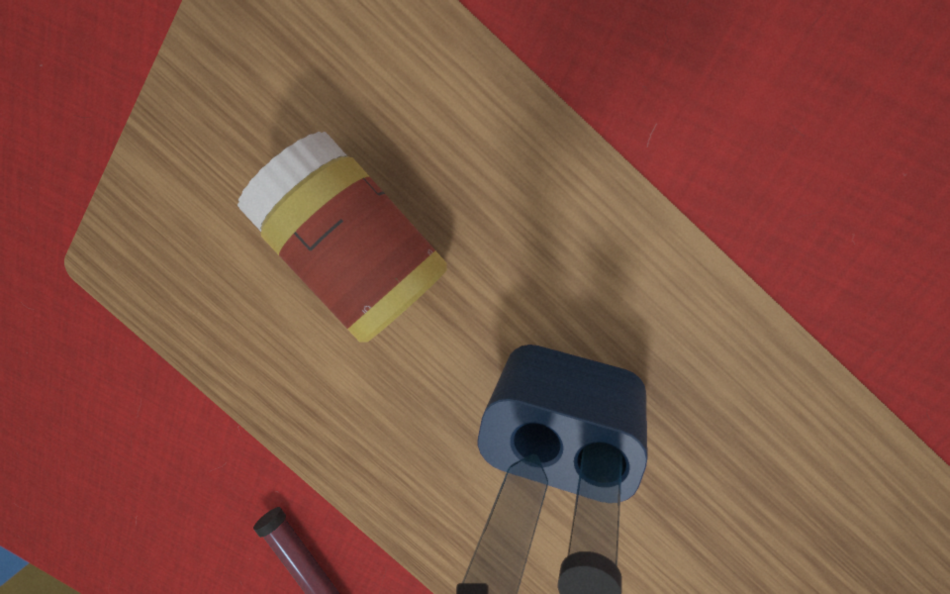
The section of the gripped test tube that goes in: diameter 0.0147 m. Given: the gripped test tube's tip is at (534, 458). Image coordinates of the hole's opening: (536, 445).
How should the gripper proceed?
Tilt the gripped test tube's rear end 2° right and 3° away from the camera, pivoting on its leading end. Then guide it straight in.
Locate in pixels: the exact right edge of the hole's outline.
(559, 452)
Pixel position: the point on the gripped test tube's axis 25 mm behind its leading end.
(519, 501)
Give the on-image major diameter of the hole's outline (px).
48
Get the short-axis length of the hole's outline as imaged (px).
38
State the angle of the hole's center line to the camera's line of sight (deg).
37
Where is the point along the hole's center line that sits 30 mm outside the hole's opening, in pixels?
(521, 499)
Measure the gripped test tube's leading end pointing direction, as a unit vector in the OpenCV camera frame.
[0.29, -0.29, 0.91]
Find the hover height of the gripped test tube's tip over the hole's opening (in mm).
8
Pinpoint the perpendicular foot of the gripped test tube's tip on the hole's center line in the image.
(532, 458)
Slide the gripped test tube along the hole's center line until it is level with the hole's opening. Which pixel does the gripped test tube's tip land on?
(537, 445)
